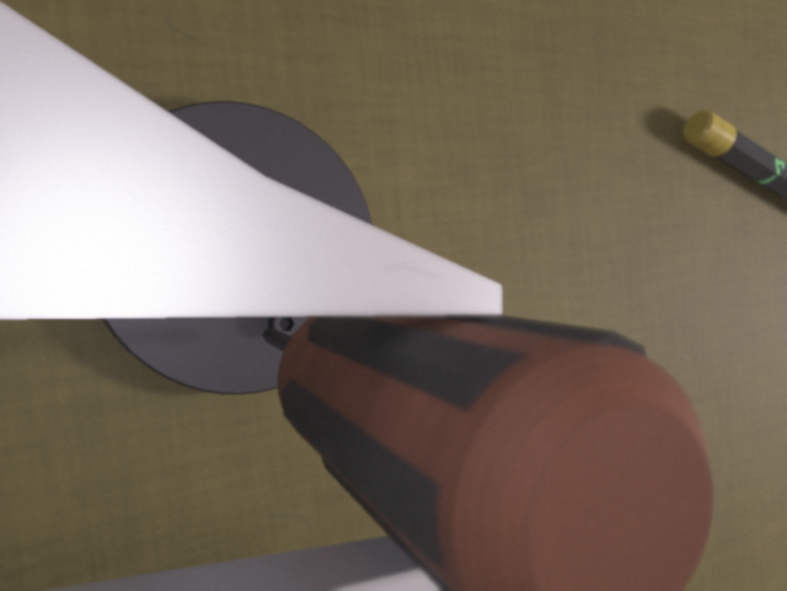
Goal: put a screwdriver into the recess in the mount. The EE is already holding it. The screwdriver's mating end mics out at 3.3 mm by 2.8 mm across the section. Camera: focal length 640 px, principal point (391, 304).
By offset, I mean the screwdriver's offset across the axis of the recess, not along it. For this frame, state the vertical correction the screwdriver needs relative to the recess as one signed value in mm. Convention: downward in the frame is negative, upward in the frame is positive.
+2.8 mm
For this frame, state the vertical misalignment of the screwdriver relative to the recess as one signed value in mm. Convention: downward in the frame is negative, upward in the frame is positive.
-2.8 mm
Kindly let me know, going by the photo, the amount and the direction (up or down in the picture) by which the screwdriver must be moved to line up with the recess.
Up, 2.8 mm
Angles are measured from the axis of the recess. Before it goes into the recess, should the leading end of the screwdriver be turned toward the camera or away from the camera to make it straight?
toward
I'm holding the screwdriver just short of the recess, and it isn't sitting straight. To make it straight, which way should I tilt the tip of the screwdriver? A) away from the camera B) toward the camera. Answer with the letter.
B
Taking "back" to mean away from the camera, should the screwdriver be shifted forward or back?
back
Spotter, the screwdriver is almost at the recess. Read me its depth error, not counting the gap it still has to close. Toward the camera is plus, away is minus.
+4.5 mm
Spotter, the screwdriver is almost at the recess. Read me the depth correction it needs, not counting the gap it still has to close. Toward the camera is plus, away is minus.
-4.5 mm
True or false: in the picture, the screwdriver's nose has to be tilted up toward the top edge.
False
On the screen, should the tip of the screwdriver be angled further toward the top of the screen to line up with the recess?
No
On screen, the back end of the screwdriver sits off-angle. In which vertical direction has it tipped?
Down
